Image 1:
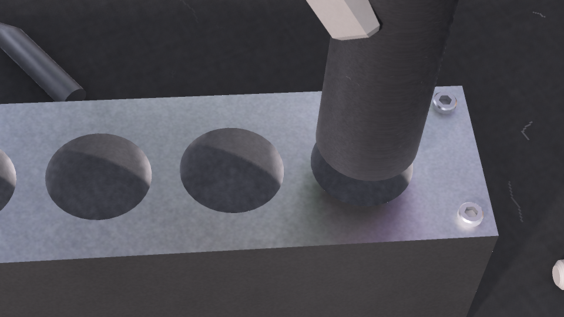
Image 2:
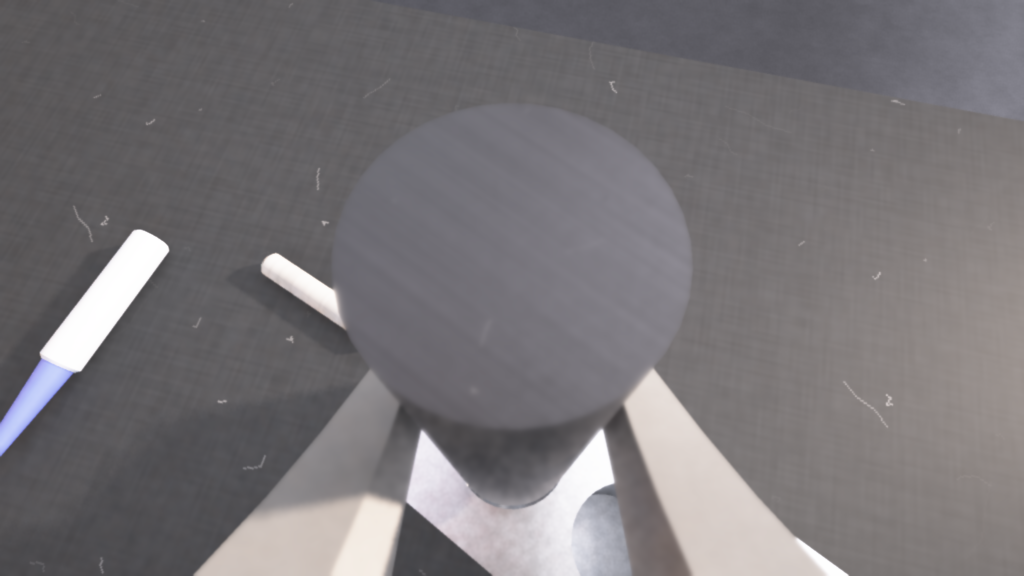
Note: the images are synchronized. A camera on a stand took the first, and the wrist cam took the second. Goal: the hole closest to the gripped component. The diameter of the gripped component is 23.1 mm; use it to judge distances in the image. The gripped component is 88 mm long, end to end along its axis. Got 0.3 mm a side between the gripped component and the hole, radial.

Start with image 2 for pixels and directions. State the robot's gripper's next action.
It's lined up and straight, so slide it straight in.
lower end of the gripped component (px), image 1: (367, 138)
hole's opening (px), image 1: (361, 163)
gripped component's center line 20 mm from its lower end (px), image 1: (379, 81)
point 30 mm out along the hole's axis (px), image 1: (379, 80)
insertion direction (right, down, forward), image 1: [-0.07, 0.58, 0.81]
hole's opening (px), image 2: (512, 450)
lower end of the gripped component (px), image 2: (511, 444)
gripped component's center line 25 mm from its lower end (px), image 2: (511, 421)
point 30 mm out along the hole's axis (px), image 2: (512, 426)
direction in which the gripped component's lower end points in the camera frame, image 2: [0.00, 0.38, 0.92]
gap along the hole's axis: 9.6 mm
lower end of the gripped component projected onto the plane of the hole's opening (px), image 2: (511, 450)
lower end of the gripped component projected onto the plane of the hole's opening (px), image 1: (361, 163)
